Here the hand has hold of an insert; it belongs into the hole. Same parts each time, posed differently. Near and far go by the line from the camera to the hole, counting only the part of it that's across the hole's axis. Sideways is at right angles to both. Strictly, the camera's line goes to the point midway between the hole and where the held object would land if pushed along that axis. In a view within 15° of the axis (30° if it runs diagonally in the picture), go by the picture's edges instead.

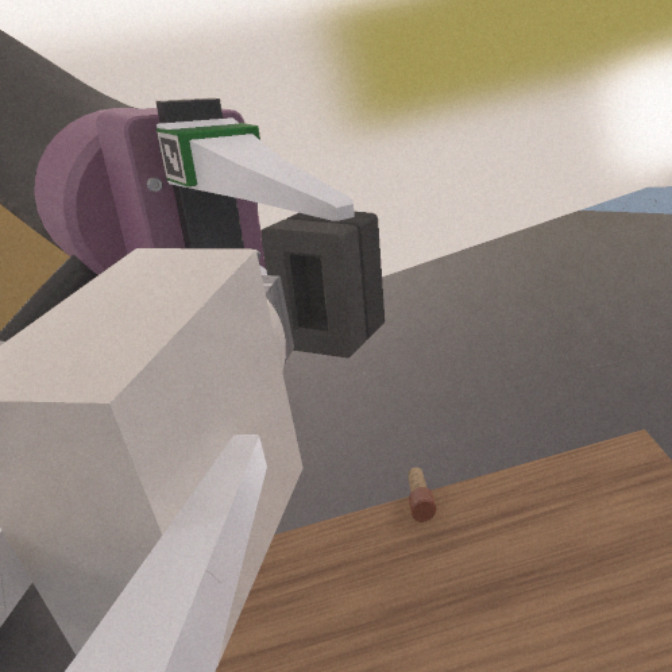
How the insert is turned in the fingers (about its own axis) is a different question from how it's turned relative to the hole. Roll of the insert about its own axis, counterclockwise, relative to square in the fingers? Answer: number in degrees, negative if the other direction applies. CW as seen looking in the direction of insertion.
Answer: 0
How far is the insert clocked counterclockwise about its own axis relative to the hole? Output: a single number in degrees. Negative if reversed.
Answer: 0
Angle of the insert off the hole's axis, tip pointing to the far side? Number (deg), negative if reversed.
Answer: 7
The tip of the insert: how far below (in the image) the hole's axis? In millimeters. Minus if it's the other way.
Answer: -1.8
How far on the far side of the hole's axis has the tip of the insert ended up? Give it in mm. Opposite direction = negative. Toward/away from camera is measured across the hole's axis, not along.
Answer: 2.6
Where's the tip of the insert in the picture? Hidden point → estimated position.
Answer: [271, 311]

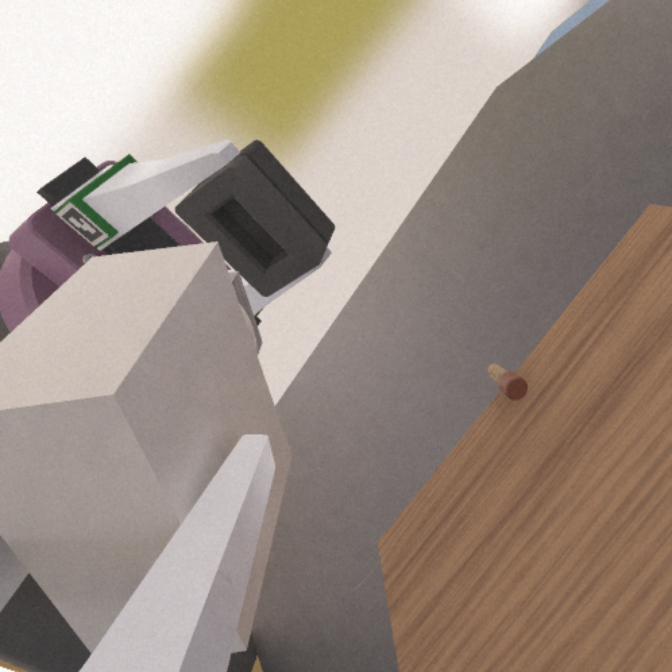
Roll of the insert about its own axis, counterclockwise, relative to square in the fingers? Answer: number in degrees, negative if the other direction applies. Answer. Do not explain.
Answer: 4
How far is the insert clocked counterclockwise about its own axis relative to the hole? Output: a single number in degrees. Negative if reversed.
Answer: -28
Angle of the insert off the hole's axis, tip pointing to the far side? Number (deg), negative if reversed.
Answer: 7
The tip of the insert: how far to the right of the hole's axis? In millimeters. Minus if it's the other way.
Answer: 6.4
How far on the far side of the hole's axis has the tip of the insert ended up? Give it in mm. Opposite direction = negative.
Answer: 2.5
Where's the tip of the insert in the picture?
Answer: [234, 308]

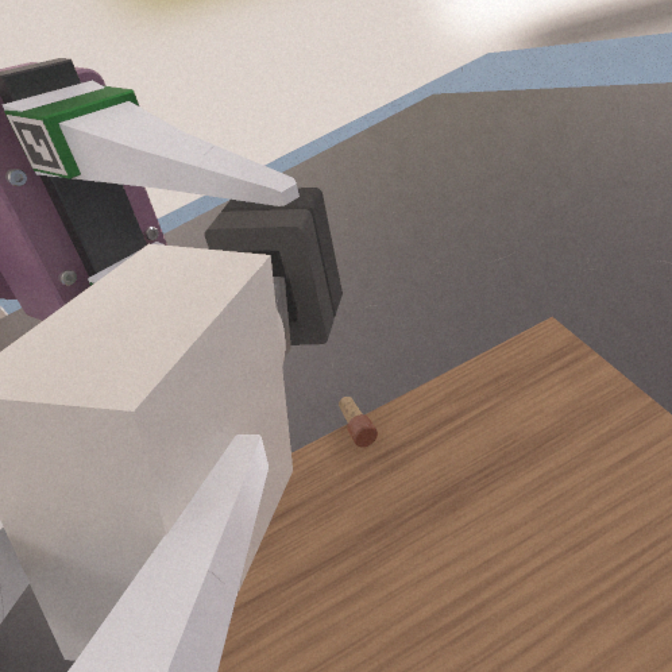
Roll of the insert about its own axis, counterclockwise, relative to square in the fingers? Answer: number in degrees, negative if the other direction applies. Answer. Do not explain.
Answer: -5
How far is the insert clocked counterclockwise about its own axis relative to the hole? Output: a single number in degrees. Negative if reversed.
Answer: -6
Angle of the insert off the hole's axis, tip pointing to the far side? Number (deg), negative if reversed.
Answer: 3
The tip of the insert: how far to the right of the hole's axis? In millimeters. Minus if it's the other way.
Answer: 2.5
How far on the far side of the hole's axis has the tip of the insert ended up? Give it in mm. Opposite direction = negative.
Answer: 3.5
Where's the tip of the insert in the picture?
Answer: [271, 311]

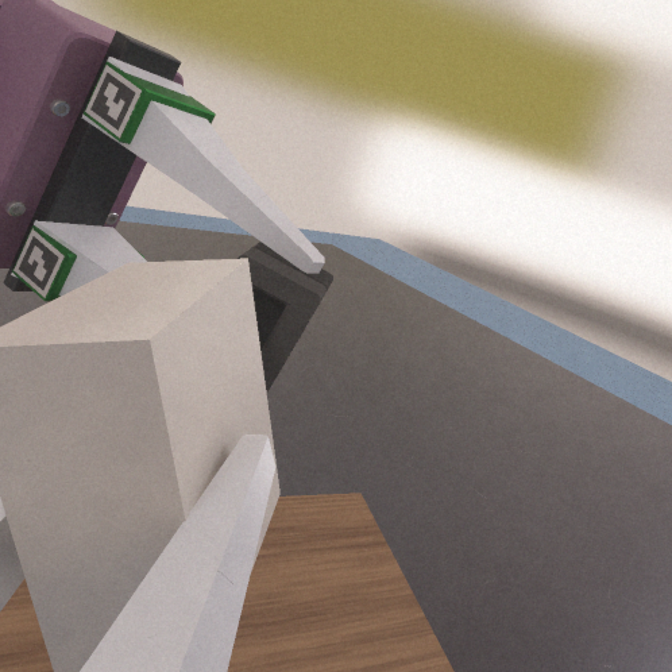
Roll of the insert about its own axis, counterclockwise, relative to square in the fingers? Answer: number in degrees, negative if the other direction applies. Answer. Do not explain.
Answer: 1
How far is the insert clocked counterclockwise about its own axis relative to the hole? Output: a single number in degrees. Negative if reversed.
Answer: 33
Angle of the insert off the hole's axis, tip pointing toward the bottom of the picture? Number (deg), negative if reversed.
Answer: -1
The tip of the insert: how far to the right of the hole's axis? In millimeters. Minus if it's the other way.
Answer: -0.8
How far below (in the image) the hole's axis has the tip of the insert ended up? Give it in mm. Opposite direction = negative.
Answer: 1.8
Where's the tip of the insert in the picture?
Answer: [243, 344]

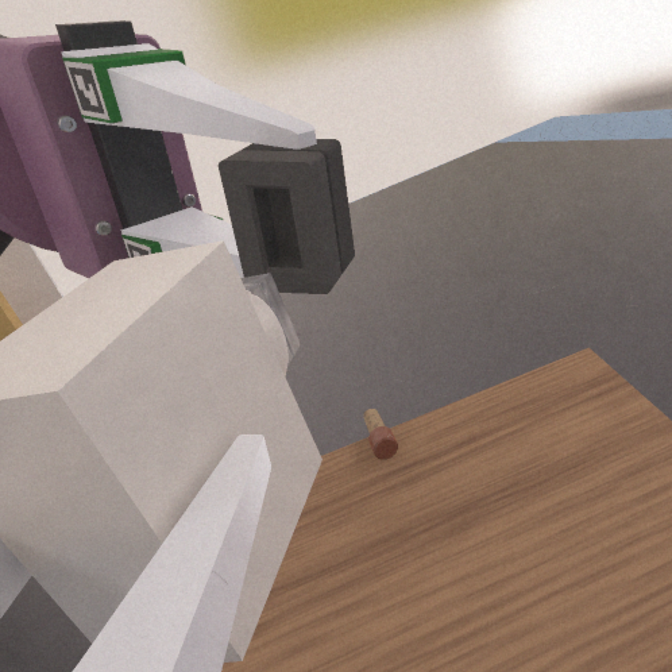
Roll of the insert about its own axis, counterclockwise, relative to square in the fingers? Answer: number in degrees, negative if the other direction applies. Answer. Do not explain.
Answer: 11
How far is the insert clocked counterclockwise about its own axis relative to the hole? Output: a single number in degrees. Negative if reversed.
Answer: 11
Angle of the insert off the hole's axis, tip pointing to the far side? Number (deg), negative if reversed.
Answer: 2
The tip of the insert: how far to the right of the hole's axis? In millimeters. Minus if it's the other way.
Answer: 12.0
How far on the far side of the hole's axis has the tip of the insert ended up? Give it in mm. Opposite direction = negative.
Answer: 12.8
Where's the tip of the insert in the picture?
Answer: [270, 311]

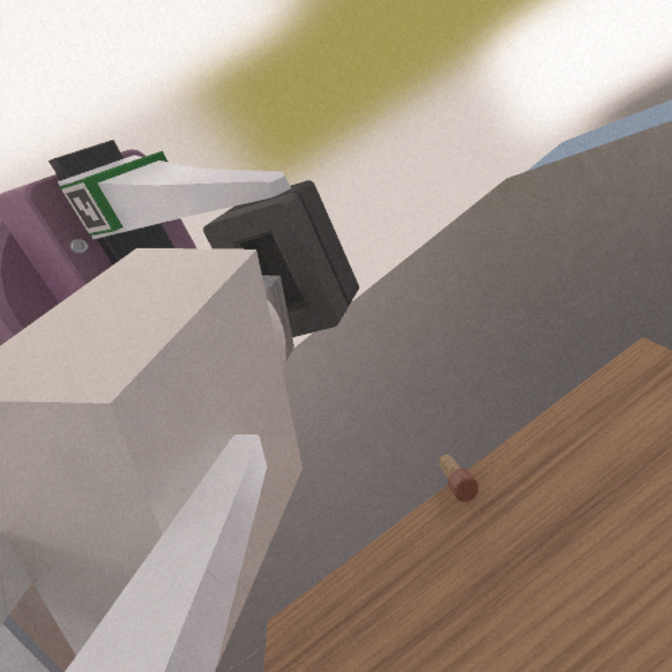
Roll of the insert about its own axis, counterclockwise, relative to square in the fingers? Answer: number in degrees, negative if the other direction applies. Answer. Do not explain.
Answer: 0
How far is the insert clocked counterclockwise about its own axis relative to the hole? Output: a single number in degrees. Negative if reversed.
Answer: -17
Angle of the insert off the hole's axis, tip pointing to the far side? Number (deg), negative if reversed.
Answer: -2
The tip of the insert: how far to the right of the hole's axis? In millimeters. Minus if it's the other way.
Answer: 5.1
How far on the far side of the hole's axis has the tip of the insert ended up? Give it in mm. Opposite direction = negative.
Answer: 3.2
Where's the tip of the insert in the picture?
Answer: [271, 311]

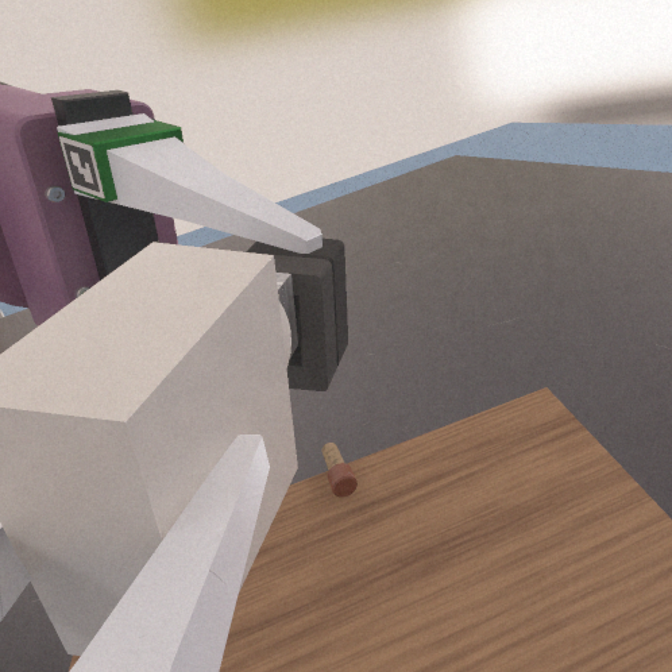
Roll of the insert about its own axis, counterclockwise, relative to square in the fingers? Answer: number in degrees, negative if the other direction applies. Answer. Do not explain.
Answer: -5
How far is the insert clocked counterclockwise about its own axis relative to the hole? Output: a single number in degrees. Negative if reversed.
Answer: 0
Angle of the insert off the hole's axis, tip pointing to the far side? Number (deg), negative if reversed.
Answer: -2
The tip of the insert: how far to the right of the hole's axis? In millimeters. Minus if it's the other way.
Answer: -3.9
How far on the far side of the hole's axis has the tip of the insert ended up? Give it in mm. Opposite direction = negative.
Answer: -7.1
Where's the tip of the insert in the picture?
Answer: [278, 307]
